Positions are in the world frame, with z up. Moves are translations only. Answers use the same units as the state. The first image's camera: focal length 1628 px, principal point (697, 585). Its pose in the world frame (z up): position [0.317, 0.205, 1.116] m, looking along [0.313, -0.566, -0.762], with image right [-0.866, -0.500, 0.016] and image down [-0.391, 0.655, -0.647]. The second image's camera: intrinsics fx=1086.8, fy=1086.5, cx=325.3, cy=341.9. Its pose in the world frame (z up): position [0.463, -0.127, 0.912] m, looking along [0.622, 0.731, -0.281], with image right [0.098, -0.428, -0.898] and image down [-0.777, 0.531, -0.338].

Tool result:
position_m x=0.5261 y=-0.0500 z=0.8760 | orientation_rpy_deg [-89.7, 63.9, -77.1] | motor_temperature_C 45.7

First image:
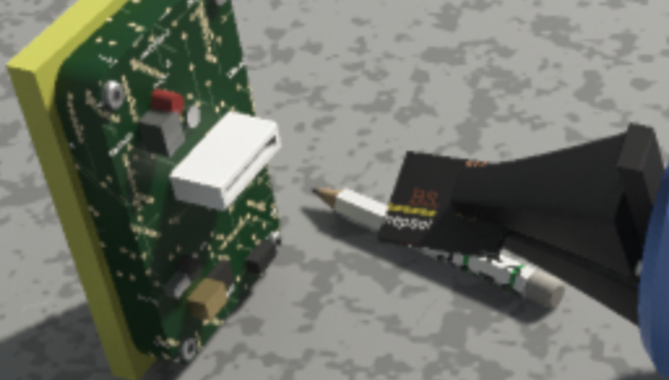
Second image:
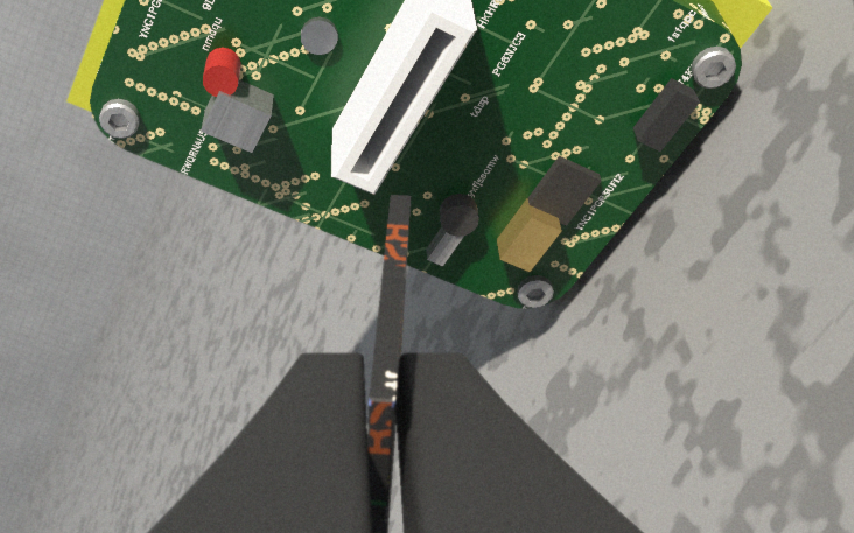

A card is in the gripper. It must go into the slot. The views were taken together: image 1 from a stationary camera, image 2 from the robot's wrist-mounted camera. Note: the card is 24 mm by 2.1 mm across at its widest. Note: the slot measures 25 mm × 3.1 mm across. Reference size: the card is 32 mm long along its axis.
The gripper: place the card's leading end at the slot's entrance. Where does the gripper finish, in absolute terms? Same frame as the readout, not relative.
x=0.5652 y=-0.0433 z=0.8742
